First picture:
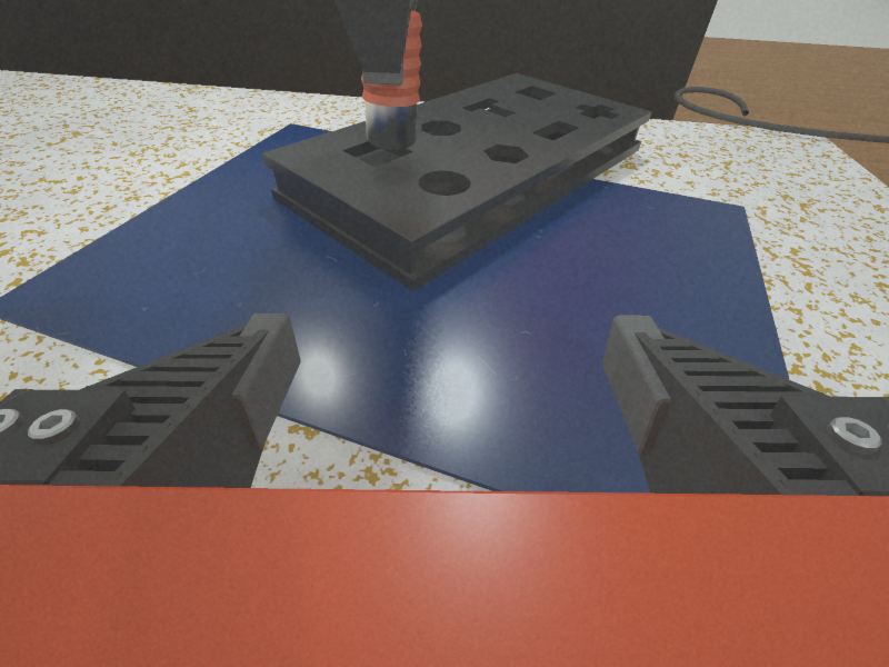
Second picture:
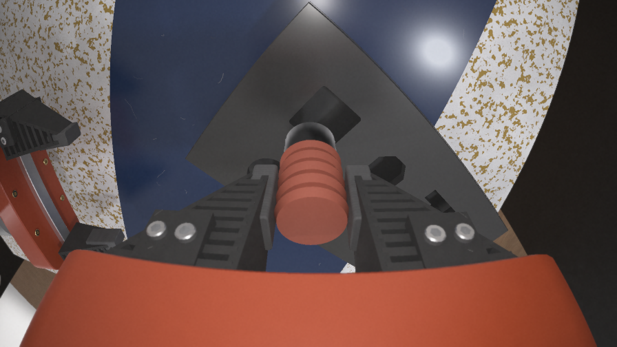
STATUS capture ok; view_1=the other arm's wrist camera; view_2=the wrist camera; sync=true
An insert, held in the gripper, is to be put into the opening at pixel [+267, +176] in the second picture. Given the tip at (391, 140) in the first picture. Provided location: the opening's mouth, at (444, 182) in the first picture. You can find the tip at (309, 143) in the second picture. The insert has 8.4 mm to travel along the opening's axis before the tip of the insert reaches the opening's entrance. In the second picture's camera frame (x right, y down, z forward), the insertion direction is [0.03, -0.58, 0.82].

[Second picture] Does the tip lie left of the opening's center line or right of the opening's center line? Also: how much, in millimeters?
Right, 18.0 mm
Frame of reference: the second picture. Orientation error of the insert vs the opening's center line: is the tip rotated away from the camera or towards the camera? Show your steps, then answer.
If it were straight, the insert would be seen about 29° from end-on
It's seen about 31° from end-on
Its tail end leans 31 - 29 = 2° away from the camera, so its tip points towards the camera
=> Towards
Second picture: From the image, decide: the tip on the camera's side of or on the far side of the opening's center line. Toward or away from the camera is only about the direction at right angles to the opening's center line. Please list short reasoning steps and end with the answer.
The second picture: tip at (309, 143), opening at (267, 176)
The first picture: tip at (391, 140), opening at (444, 182)
Let g be the gap along the axis, d the offset away from the second picture's camera, and s the offset to the right in the second picture
s ≈ 18.0 mm
In the second picture it looks -19.8 mm out along the axis: 0.6 g + 0.79 d - 0.08 s = -19.8
In the first picture it looks 18.0 mm out along the axis: 0.9 g - 0.09 d + 0.44 s = 18.0
Solving: g = 8.2 mm, d = -29.5 mm
=> Camera's side
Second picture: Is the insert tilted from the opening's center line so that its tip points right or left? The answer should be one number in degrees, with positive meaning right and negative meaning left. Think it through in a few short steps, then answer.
Tip at (309, 143)
50 mm back along its center line: (311, 222)
If it were straight, that would be at (305, 218)
The difference has a component of 7.0 px right
At about 3.04 px/mm, that's 7.0 / 3.04 = 2.3 mm
Its tail end leans asin(2.3 / 50) = 3° that way, so its tip points left
=> -3
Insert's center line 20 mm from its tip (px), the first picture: (391, 94)
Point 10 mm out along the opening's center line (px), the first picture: (445, 160)
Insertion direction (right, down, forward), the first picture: [-0.03, 0.71, 0.70]
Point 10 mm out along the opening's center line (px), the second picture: (265, 187)
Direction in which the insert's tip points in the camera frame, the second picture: [-0.01, -0.61, 0.79]
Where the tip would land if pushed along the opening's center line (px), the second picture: (310, 134)
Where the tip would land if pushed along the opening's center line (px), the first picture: (392, 157)
